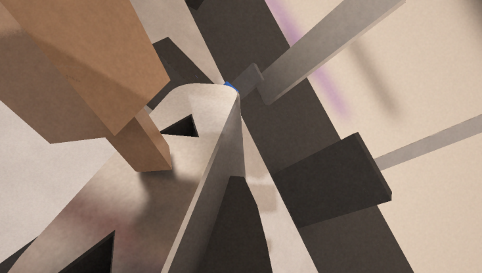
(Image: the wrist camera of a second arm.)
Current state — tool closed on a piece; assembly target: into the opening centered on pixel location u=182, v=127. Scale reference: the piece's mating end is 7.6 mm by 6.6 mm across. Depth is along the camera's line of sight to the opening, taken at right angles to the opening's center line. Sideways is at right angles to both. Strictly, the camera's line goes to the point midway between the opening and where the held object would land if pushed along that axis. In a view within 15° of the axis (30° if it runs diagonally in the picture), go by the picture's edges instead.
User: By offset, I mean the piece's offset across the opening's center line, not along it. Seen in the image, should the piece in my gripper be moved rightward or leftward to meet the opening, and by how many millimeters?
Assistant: Rightward, 6.5 mm

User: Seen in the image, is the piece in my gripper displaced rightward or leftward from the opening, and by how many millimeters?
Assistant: Leftward, 6.5 mm

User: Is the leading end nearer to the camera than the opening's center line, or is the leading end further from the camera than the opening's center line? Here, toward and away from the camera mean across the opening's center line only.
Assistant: nearer

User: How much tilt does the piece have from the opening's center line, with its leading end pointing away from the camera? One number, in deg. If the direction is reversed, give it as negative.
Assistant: -8

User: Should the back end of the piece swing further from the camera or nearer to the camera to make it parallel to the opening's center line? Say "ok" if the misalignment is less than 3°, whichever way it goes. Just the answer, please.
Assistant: nearer
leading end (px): (159, 162)
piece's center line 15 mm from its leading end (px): (102, 85)
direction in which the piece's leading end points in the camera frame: [0.21, 0.72, 0.66]

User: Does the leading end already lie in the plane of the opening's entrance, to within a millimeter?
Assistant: yes
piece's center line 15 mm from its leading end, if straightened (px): (121, 85)
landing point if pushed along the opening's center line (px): (161, 165)
